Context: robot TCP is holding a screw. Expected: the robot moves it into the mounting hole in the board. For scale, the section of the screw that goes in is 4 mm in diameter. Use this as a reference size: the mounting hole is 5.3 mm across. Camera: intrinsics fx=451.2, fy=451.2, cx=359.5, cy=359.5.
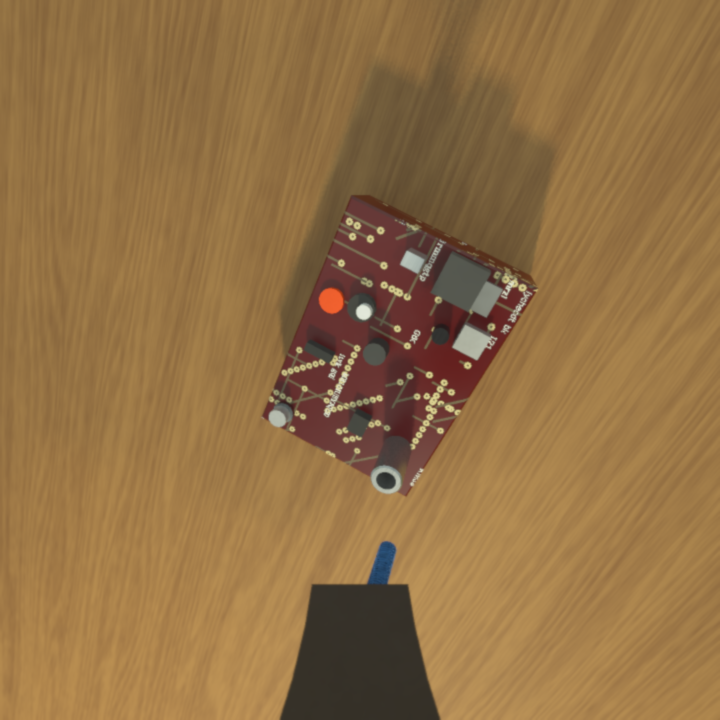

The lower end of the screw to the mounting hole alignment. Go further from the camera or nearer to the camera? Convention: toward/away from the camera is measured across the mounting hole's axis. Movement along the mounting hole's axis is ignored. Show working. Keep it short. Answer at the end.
Leading end at (387, 548), mounting hole at (386, 480)
Gap along the axis ≈ 18.0 mm
Pushed straight in, it lands at (401, 498)
Its miss has a component of 11.7 px further from the camera
Scale that way ≈ 3.19 px/mm
Offset = 11.7 / 3.19 = 3.7 mm
So: nearer

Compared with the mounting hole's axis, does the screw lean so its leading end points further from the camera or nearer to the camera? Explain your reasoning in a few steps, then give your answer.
If it were straight, the screw would be seen about 44° from end-on
It's seen about 38° from end-on
Its tail end leans 44 - 38 = 6° nearer to the camera, so its leading end points further from the camera
So: further

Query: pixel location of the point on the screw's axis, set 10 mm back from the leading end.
(378, 579)

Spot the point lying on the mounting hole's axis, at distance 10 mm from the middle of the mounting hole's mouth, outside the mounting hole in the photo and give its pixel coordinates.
(377, 505)

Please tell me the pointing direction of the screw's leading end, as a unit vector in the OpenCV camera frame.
[0.25, -0.24, 0.94]

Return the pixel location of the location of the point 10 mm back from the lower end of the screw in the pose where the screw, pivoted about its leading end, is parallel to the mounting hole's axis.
(378, 583)
